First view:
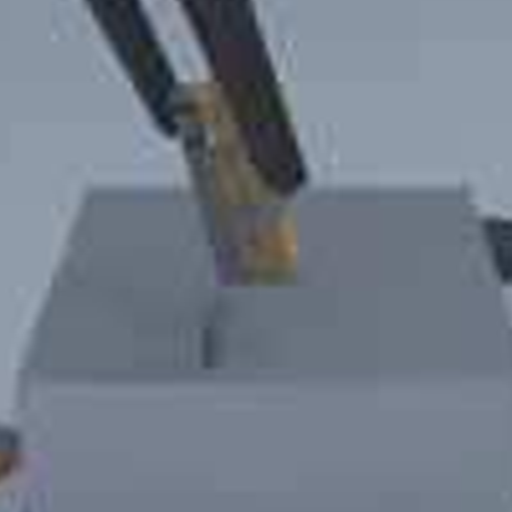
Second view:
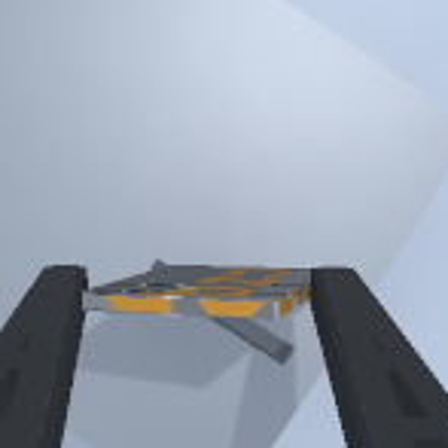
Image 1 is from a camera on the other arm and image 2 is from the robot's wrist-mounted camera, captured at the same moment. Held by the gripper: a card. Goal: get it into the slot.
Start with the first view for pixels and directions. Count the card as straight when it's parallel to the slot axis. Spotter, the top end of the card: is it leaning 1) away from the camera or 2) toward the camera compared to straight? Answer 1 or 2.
1

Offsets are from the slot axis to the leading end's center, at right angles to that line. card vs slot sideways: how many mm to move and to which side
7 mm, left

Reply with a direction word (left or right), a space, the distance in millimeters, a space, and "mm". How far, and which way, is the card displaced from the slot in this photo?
right 7 mm

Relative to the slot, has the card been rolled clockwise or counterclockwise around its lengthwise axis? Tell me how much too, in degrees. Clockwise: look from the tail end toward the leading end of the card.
Counterclockwise, 33°

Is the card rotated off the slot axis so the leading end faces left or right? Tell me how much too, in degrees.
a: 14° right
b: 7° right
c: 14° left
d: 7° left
a

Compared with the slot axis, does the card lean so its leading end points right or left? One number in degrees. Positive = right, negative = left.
14
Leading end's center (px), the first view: [261, 283]
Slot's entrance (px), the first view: [216, 329]
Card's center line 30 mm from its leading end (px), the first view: [209, 92]
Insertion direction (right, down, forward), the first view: [-0.03, 0.96, 0.28]
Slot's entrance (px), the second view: [220, 312]
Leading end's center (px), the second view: [249, 274]
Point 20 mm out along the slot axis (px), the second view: [227, 323]
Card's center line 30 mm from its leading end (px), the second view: [178, 303]
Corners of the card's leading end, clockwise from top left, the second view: [171, 264], [331, 269], [331, 284], [172, 278]
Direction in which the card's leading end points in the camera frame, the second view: [0.35, -0.12, 0.93]
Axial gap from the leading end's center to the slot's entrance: 8 mm
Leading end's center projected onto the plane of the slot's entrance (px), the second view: [246, 272]
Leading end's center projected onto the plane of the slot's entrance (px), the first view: [263, 329]

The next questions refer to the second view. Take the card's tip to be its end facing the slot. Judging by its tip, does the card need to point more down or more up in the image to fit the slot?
down

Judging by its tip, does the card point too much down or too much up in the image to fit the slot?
up

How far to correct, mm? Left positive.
4 mm
